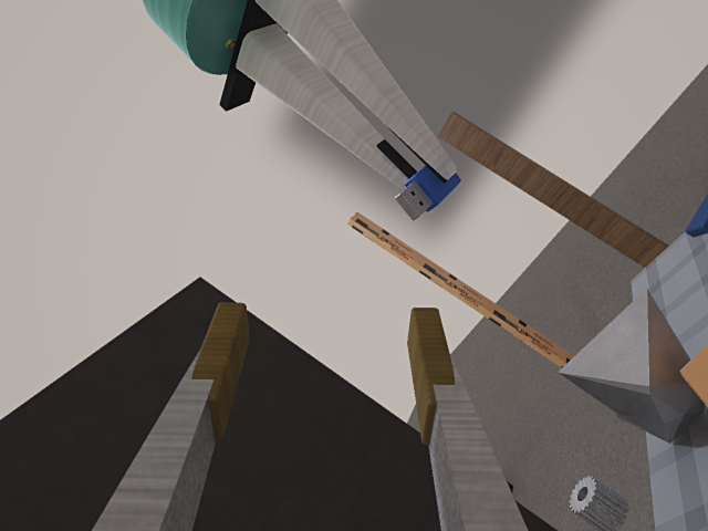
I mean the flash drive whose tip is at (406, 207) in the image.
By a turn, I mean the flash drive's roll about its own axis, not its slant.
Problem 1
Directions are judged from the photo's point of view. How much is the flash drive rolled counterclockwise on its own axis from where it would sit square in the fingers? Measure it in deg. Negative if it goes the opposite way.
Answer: -9

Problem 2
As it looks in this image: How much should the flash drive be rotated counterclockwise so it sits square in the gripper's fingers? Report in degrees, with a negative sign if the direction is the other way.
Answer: 9

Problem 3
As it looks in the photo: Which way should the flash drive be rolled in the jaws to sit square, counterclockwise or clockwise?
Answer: counterclockwise
